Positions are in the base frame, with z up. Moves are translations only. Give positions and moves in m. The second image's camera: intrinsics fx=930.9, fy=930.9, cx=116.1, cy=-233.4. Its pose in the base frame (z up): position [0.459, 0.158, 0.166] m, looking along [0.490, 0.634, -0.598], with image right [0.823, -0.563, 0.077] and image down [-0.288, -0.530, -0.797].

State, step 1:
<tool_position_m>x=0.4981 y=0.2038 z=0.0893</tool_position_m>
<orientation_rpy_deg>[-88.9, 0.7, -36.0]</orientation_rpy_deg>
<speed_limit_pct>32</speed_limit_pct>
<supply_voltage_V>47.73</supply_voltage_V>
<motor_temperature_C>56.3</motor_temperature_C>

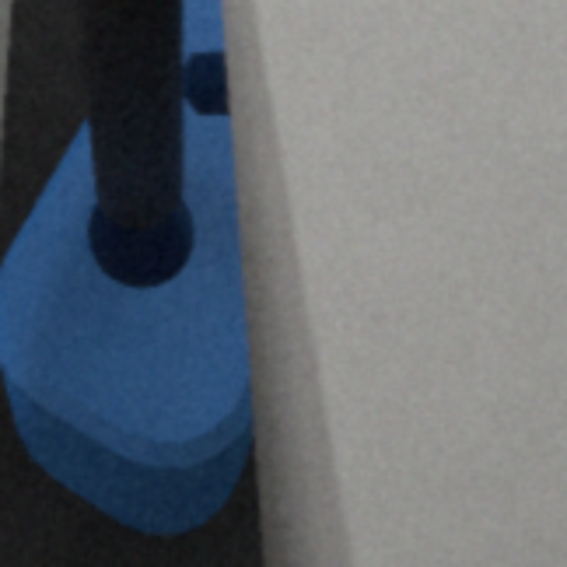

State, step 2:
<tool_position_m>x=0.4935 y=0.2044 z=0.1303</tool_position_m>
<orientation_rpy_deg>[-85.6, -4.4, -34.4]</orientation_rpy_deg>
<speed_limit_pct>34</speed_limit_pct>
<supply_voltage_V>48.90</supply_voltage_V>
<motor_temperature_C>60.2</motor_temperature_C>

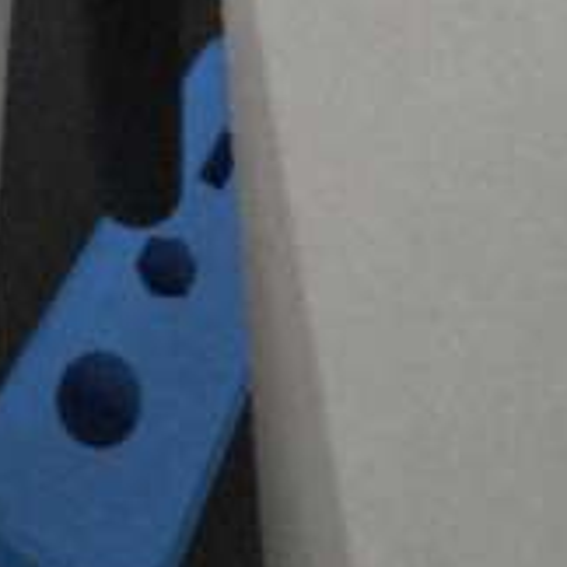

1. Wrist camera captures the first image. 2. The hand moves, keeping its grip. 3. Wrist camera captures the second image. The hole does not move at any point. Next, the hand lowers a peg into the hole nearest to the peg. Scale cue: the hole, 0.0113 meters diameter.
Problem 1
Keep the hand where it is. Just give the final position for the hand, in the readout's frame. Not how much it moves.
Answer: x=0.4935 y=0.2044 z=0.1303
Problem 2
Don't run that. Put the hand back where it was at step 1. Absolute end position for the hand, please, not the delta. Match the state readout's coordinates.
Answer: x=0.4981 y=0.2038 z=0.0893
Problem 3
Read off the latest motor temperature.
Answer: 60.2 C
